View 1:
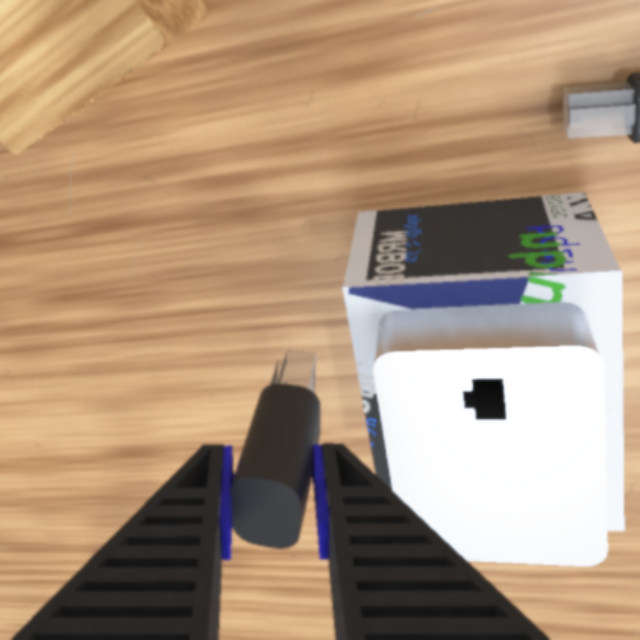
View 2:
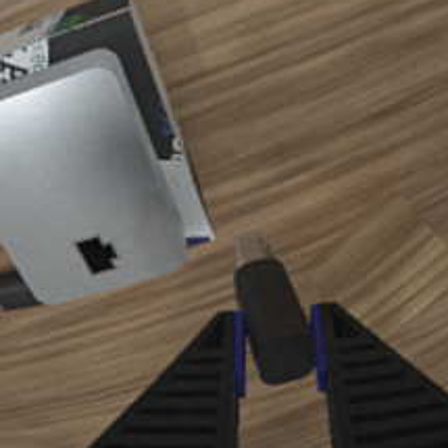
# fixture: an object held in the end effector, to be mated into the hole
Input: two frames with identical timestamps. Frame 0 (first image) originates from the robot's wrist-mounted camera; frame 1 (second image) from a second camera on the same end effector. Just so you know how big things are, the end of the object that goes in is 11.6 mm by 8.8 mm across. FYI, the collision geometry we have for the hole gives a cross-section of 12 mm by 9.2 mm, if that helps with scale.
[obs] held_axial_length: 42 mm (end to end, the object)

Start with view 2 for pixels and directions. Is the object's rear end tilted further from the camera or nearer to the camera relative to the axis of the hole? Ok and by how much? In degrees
0.0°

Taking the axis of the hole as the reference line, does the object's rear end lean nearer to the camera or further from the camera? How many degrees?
0.0°

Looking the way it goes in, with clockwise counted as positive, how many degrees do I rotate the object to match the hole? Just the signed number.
-10.3

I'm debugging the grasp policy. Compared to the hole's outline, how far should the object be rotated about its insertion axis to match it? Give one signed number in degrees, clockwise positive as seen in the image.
-10.3°
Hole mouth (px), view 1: [489, 399]
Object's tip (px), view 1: [301, 371]
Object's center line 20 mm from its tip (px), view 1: [286, 431]
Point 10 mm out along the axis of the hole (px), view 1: [492, 430]
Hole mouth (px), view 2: [95, 255]
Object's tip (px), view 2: [247, 249]
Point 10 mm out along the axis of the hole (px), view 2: [94, 278]
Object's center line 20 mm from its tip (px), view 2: [264, 296]
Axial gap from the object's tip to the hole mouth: 3.4 mm
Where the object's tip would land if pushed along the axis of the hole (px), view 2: [244, 242]
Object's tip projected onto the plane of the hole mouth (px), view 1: [303, 362]

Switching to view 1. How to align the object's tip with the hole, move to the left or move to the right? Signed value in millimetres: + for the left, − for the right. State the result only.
-41.7

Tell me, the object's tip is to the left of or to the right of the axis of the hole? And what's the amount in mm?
Left, 41.7 mm
